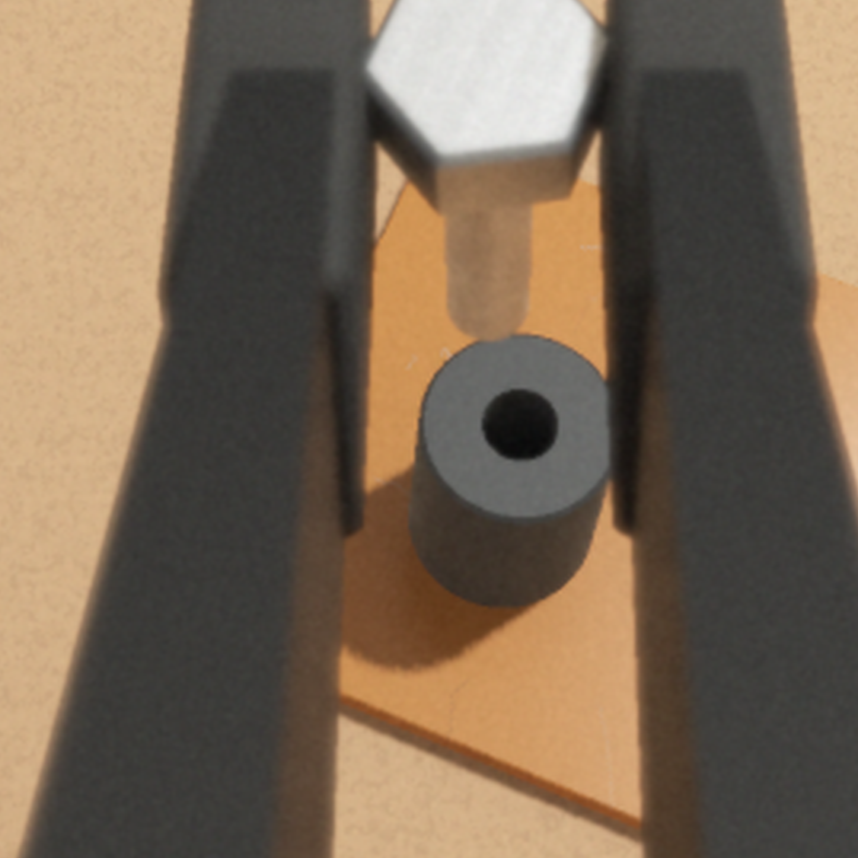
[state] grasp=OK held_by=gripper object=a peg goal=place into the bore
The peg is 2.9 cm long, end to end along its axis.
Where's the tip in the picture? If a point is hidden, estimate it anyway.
[488, 306]

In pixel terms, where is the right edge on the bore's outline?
[558, 431]

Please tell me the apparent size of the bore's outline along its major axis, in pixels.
77 px

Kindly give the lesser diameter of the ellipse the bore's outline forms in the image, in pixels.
72 px

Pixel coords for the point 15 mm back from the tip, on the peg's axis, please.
[488, 188]

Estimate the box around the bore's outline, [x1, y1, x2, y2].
[481, 388, 558, 461]

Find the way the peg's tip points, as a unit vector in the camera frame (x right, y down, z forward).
[0.00, 0.48, 0.88]

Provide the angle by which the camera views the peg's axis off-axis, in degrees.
24°

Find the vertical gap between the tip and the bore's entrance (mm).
42 mm

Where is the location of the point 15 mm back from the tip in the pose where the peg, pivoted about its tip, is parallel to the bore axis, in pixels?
[506, 187]

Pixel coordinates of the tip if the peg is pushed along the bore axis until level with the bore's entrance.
[450, 548]

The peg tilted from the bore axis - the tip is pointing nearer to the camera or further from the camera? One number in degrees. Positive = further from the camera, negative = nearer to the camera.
1

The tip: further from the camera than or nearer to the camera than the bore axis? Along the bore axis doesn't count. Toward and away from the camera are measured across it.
nearer

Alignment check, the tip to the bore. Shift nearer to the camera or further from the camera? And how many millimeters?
further, 10 mm

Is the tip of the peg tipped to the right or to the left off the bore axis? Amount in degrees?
right, 4°

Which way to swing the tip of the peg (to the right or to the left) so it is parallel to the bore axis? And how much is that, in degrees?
left, 4°
